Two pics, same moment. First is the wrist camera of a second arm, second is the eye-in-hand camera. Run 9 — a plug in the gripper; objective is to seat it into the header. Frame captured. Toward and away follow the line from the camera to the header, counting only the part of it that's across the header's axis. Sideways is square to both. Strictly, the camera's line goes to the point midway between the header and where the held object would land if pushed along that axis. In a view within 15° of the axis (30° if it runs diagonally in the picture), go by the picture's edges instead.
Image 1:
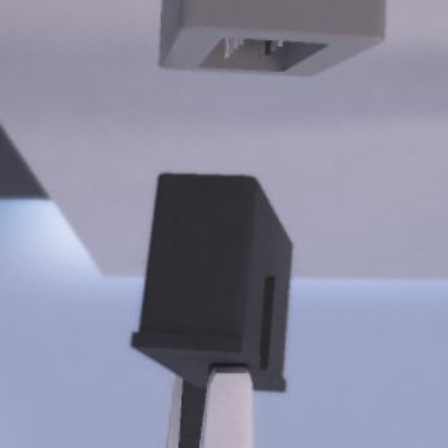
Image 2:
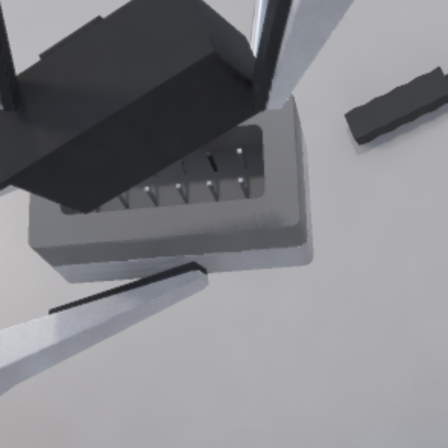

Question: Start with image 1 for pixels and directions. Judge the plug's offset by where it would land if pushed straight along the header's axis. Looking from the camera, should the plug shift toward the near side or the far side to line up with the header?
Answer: Near side
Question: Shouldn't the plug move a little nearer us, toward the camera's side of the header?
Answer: Yes
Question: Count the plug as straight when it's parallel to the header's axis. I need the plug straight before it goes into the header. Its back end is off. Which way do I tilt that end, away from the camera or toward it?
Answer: Away from the camera.
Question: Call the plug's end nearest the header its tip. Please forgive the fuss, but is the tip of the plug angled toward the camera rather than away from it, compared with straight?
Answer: No
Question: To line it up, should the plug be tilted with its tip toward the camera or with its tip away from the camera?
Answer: Tilt it 17° with its tip toward the camera.
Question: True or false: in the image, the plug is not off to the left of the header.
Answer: False
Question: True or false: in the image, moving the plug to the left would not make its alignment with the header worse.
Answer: False
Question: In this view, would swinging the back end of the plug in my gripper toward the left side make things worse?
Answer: Yes
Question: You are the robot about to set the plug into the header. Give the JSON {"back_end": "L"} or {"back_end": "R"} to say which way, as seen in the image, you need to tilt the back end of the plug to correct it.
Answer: {"back_end": "R"}
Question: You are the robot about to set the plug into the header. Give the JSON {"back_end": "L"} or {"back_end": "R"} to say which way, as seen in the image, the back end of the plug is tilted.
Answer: {"back_end": "L"}
